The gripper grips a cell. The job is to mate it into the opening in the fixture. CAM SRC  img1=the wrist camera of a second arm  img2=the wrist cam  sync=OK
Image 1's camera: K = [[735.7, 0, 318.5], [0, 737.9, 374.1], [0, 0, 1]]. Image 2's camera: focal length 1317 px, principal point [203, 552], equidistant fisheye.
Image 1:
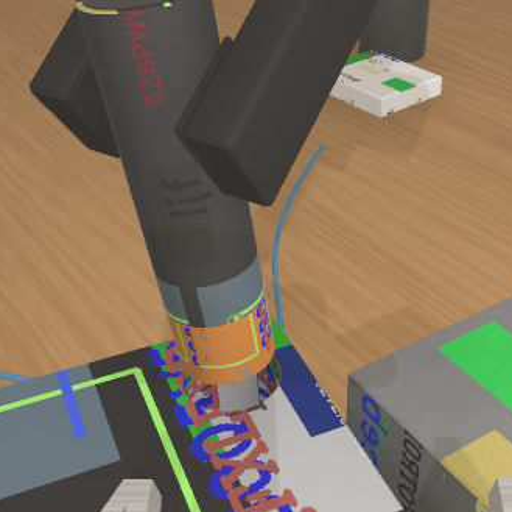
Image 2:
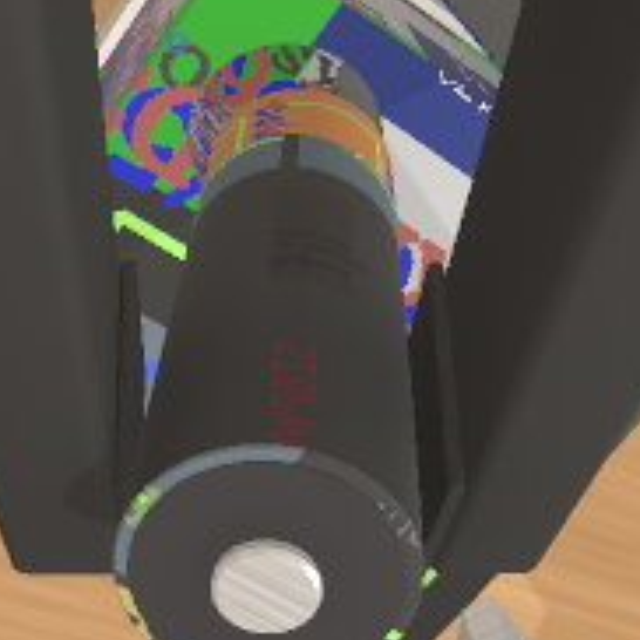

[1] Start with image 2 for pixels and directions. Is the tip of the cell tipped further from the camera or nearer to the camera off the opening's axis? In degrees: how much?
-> 1° nearer
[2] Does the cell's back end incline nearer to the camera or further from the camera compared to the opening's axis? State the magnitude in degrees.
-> 1° further
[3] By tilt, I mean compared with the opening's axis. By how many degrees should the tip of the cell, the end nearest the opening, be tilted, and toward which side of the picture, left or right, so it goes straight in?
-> 5° to the left
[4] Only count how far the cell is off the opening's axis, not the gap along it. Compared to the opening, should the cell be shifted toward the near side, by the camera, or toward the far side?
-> Toward the near side, 1.8 mm.
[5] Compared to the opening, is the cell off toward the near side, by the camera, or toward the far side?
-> Toward the far side, 1.8 mm.
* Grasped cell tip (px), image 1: [228, 354]
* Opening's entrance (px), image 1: [231, 375]
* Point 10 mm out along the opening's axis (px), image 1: [226, 337]
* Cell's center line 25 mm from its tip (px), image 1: [202, 243]
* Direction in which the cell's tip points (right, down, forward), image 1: [0.10, 0.74, 0.67]
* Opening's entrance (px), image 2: [285, 137]
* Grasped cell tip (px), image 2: [300, 173]
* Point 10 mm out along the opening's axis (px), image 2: [290, 167]
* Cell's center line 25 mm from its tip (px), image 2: [292, 280]
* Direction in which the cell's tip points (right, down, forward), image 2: [0.09, -0.61, 0.79]
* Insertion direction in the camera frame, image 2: [0.00, -0.58, 0.82]
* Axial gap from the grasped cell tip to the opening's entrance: 7.3 mm
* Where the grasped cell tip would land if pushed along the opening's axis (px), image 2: [296, 151]
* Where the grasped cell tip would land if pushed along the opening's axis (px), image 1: [231, 381]
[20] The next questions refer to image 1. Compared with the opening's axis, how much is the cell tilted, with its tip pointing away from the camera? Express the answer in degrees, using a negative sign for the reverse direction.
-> -2
